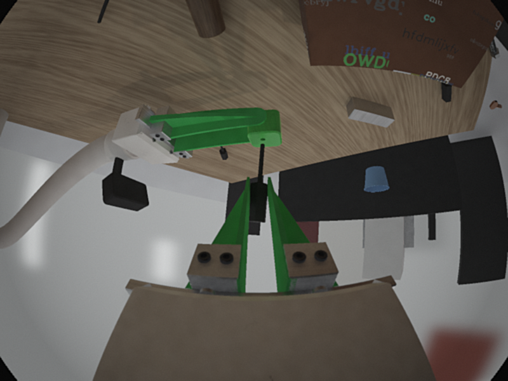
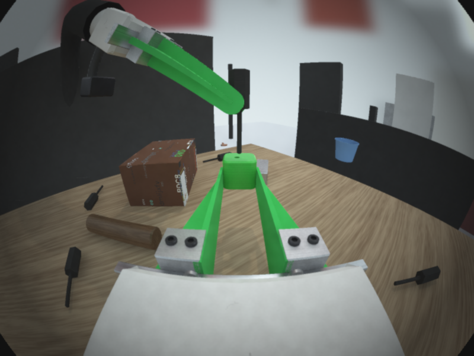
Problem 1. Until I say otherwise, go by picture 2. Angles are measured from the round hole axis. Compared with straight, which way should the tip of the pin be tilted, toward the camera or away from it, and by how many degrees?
Toward the camera, 4°
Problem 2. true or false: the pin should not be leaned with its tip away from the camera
true
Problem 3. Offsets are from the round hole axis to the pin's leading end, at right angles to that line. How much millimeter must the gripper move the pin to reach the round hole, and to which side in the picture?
1.9 mm to the left
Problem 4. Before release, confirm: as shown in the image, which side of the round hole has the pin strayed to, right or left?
Right
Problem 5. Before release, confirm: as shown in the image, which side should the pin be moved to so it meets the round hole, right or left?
Left
